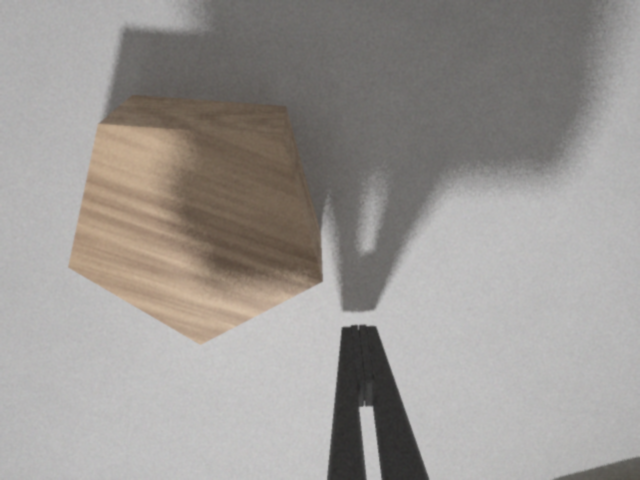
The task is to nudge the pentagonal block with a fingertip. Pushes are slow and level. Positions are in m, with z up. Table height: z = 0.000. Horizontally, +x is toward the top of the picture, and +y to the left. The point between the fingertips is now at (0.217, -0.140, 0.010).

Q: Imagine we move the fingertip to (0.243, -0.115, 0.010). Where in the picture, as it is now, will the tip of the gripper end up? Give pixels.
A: (263, 255)

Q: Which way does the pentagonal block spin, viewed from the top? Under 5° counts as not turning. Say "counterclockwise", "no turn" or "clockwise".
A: no turn
